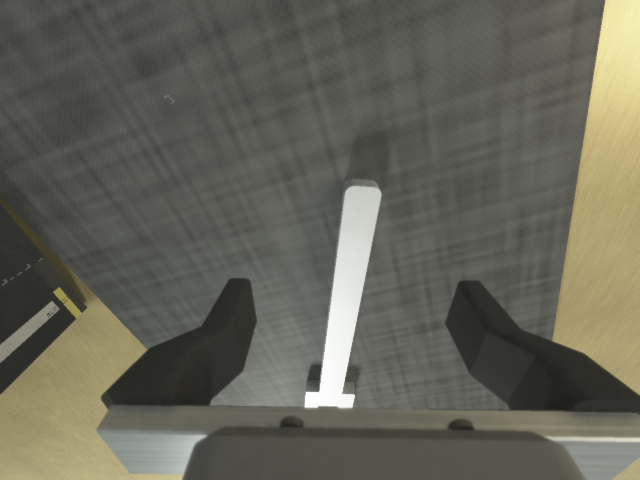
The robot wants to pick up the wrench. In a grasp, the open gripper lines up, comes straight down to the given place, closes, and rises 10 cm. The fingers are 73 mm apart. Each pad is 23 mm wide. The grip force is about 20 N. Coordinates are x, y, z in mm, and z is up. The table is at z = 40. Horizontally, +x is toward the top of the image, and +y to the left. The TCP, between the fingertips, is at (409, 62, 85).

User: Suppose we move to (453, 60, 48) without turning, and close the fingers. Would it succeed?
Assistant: No.
